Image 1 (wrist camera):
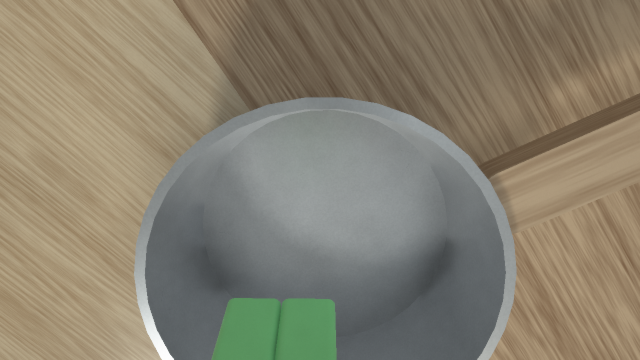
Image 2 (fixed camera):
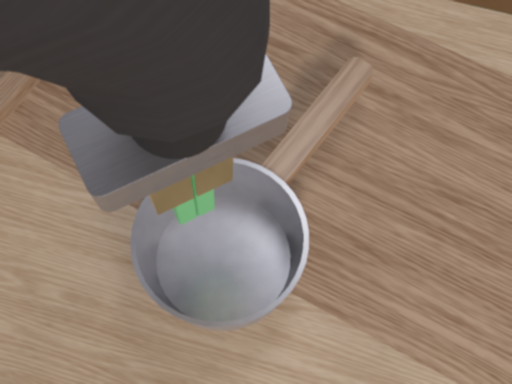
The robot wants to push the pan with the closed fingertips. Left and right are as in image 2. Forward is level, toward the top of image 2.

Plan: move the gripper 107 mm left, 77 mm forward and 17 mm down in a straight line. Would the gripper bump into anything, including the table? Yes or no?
No
